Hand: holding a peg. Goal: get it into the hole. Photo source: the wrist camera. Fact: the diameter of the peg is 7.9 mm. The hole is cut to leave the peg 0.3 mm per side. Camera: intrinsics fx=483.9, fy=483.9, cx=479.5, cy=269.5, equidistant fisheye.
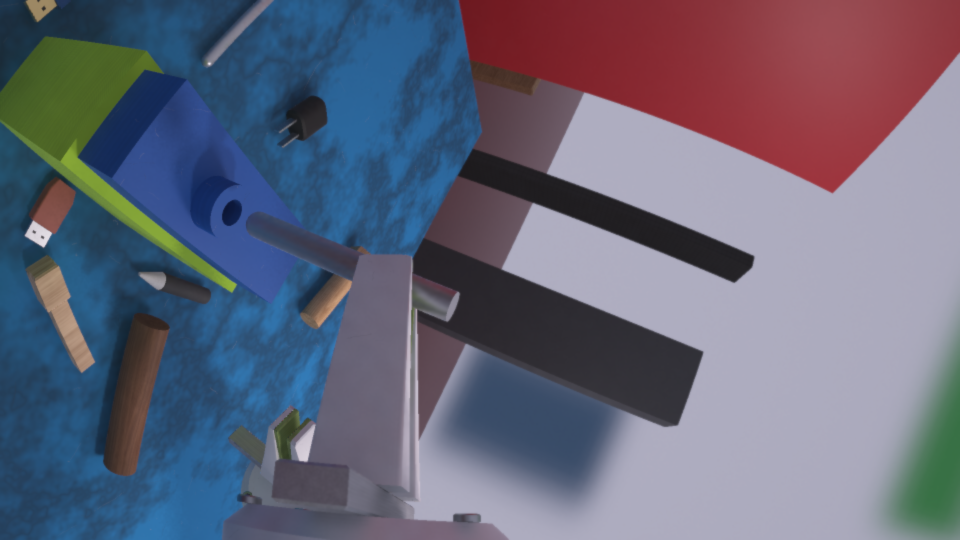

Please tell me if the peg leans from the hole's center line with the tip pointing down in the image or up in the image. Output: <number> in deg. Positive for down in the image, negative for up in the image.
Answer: 2
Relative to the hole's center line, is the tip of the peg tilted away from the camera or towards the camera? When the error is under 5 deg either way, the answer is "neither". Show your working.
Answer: If it were straight, the peg would be seen about 49° from end-on
It's seen about 52° from end-on
Its rear end leans 52 - 49 = 3° away from the camera, so its tip points towards the camera
=> neither
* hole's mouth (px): x=232, y=212
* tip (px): x=249, y=220
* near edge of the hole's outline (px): x=223, y=208
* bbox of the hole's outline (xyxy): [221, 199, 241, 225]
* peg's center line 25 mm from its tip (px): x=314, y=249
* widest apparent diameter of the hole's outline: 28 px
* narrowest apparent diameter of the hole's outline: 18 px
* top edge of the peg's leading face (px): x=251, y=215
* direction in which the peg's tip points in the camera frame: [-0.92, -0.35, 0.18]
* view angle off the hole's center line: 47 deg
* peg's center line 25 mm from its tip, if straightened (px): x=311, y=250
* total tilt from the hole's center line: 3 deg
